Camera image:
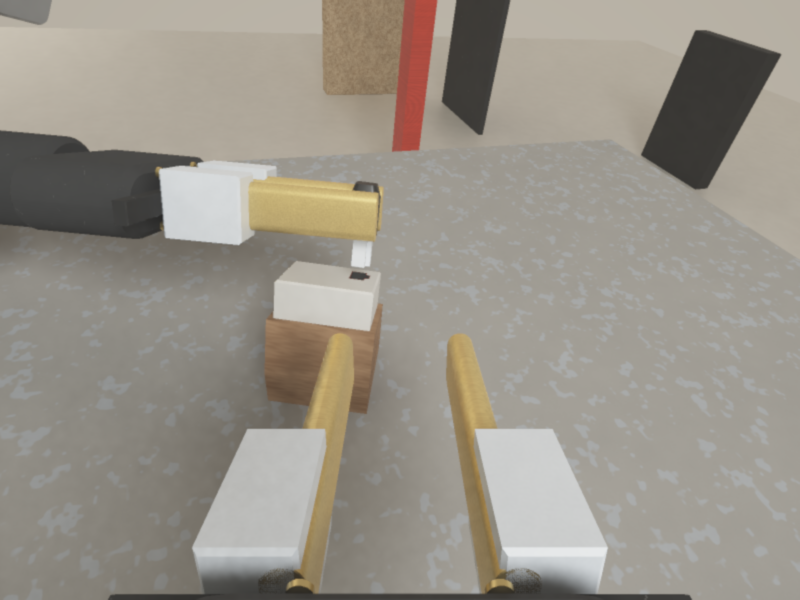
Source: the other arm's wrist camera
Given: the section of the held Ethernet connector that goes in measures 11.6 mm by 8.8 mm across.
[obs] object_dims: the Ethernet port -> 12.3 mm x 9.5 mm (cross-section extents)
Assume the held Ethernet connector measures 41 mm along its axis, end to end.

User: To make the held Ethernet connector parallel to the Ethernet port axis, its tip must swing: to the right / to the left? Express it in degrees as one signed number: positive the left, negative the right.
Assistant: 0
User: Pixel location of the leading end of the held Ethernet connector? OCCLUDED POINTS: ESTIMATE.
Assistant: (359, 264)
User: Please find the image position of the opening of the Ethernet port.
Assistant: (358, 275)
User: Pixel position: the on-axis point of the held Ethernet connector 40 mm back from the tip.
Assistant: (366, 185)
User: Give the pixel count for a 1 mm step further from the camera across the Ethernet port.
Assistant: 0.6
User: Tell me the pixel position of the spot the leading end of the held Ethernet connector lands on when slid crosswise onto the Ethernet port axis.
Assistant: (359, 263)
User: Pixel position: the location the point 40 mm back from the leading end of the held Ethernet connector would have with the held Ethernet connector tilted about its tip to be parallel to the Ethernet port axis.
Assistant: (366, 185)
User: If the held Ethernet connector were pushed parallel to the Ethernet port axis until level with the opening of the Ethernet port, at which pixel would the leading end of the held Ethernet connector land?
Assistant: (358, 275)
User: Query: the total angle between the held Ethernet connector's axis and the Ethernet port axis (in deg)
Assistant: 0°
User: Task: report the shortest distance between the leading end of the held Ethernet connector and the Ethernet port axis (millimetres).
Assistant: 0.2 mm
